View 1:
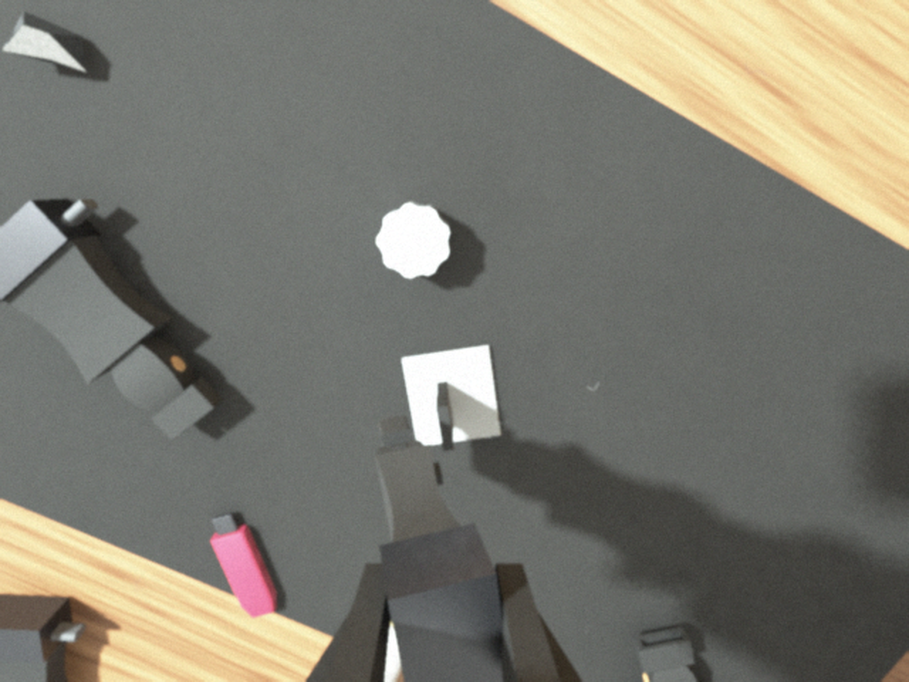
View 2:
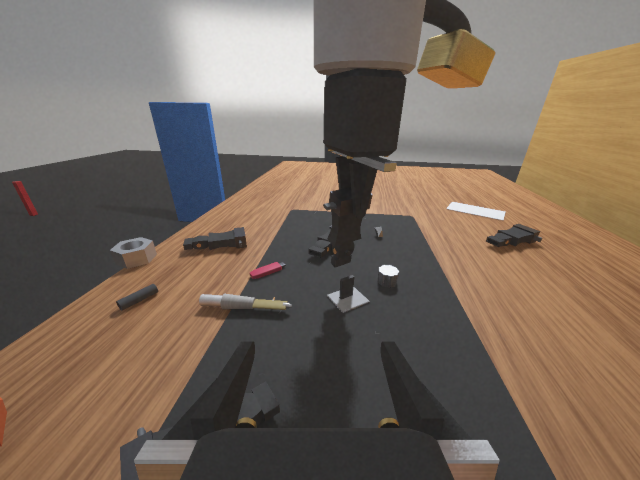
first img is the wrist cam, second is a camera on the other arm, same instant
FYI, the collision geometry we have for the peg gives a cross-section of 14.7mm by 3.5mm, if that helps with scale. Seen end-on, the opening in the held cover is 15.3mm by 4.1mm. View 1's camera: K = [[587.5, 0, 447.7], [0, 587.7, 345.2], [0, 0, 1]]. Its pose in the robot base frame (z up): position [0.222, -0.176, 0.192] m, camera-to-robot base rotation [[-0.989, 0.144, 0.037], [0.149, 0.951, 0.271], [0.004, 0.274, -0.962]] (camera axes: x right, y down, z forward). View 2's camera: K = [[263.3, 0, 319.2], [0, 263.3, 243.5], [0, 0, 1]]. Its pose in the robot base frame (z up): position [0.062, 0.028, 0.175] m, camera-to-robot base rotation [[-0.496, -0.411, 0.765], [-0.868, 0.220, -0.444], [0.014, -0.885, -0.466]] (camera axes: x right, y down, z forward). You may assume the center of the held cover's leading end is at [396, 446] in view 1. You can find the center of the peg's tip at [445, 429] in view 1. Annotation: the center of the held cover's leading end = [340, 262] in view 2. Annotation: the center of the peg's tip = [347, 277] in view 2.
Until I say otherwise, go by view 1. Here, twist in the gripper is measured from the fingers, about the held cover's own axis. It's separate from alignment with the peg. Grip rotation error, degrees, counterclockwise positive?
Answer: +8°

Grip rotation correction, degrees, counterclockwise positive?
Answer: -8°

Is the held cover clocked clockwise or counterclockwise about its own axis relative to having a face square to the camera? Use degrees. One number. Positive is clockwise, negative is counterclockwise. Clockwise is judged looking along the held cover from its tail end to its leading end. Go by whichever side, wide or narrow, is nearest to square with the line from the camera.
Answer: 5

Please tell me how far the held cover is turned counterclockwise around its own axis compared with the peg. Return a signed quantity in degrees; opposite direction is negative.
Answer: -1

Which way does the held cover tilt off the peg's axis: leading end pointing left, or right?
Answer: Left

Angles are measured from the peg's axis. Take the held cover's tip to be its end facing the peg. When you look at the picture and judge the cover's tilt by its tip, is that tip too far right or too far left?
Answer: The tip is too far left.

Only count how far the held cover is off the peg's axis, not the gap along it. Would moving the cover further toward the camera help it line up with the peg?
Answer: Yes

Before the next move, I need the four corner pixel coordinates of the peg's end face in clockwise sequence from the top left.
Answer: [435, 407], [447, 406], [454, 449], [443, 451]

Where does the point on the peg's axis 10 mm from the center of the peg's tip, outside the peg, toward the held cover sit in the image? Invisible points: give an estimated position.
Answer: [445, 443]

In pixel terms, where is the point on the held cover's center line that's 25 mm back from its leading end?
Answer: [408, 491]

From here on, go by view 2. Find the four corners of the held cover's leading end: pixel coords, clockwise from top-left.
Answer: [330, 262], [346, 257], [350, 262], [334, 268]

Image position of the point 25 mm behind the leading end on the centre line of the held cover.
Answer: [343, 243]

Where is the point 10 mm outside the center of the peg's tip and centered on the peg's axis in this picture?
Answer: [348, 269]

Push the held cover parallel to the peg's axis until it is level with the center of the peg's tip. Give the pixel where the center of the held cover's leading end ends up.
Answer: [340, 270]

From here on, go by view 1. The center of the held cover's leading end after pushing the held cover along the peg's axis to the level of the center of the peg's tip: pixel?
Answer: [399, 432]

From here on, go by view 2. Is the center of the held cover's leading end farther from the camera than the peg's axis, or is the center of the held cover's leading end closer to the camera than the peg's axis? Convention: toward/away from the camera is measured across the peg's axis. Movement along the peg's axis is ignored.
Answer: Farther

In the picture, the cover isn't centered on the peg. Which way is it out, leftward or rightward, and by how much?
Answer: Leftward, 8 mm

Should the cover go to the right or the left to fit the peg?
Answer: It should go to the right.
